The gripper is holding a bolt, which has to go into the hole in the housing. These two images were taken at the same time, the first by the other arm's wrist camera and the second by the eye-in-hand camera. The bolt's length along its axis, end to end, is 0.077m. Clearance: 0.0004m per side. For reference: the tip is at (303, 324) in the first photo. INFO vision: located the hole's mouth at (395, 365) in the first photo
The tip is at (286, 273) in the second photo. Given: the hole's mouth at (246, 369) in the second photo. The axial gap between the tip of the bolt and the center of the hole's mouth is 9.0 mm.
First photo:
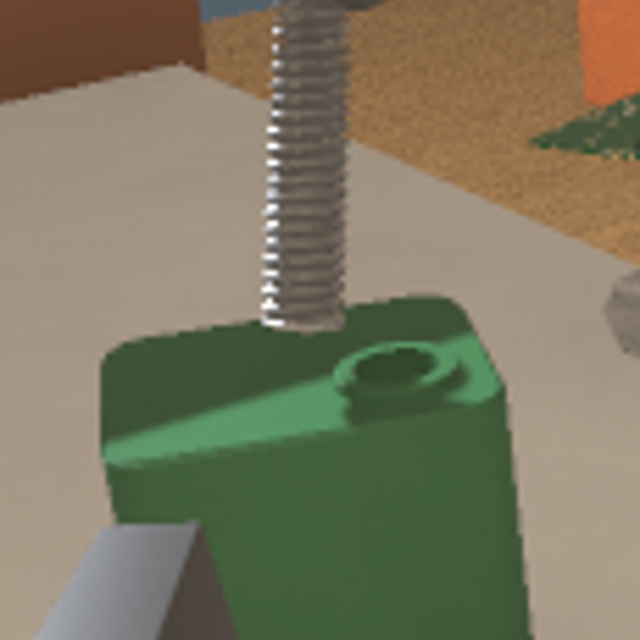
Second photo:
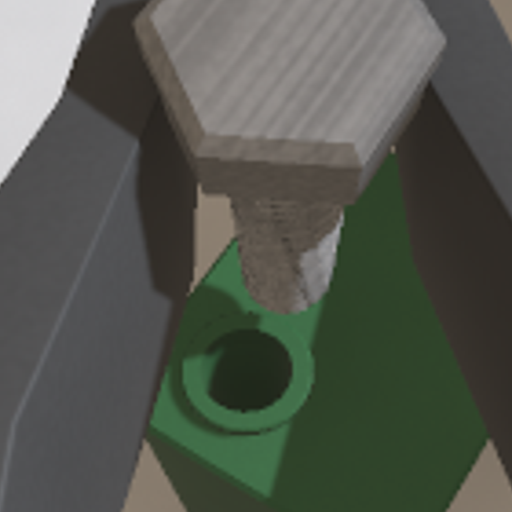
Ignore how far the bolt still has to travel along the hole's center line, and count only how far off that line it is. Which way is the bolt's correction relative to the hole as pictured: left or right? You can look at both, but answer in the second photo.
Left
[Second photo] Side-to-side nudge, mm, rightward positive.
-6.8 mm
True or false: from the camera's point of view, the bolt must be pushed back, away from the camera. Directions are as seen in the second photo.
False
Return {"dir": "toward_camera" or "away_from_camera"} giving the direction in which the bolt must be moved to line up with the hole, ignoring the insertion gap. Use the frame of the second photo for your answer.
{"dir": "toward_camera"}
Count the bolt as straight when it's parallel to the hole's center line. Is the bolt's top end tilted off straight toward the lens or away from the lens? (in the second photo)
Toward the lens, 12 degrees.
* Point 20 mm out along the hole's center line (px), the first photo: (379, 234)
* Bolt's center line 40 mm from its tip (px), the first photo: (312, 38)
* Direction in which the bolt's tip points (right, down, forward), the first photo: [-0.06, 0.98, 0.16]
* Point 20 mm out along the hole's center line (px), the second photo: (237, 317)
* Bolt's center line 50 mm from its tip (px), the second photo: (287, 155)
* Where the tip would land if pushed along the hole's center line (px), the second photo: (288, 298)
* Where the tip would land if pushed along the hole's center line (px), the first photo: (311, 382)
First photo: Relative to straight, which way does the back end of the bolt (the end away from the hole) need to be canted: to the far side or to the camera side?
Camera side
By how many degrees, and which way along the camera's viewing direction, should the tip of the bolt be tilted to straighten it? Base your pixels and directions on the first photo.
9° away from the camera
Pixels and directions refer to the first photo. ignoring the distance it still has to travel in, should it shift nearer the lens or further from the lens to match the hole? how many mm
further from the lens, 2.1 mm
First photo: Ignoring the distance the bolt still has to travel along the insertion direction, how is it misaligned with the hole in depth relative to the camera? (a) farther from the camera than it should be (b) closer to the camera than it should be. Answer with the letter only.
b
